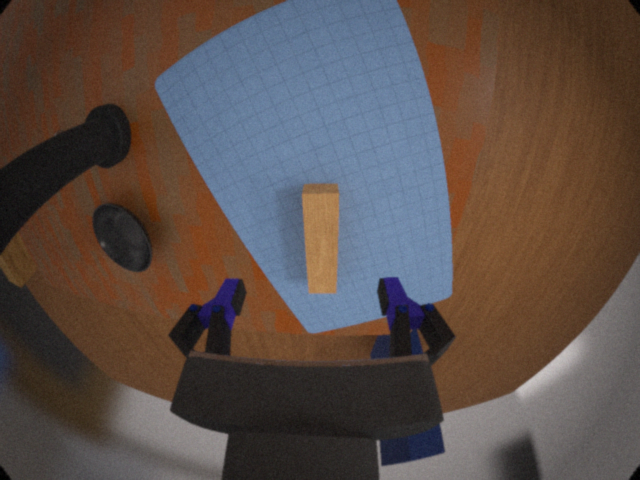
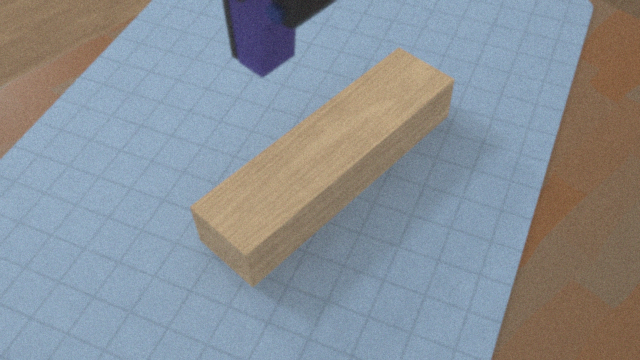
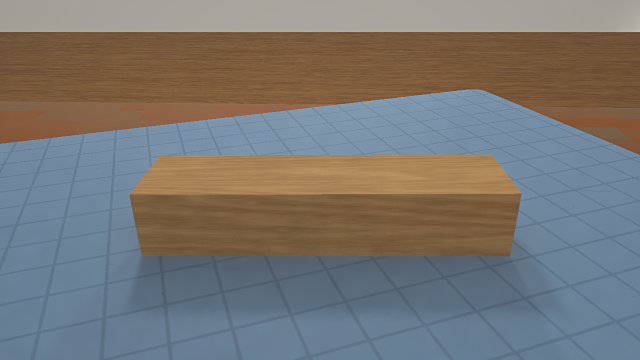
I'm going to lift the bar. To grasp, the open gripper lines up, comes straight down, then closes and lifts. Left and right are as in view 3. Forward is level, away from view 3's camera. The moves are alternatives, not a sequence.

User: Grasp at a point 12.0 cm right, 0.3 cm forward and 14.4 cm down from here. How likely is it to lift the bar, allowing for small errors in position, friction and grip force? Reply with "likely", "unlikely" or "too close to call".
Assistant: likely

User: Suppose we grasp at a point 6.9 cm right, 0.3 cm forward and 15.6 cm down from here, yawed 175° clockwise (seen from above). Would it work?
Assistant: Yes

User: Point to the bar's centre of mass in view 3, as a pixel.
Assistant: [324, 202]

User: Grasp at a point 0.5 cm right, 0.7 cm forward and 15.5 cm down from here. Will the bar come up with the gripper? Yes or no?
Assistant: Yes

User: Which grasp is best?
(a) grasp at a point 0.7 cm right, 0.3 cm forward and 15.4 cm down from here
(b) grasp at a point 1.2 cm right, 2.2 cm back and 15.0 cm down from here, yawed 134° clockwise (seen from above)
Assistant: (a)

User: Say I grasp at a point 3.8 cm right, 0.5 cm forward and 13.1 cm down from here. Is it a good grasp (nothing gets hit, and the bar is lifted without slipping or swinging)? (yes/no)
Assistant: no
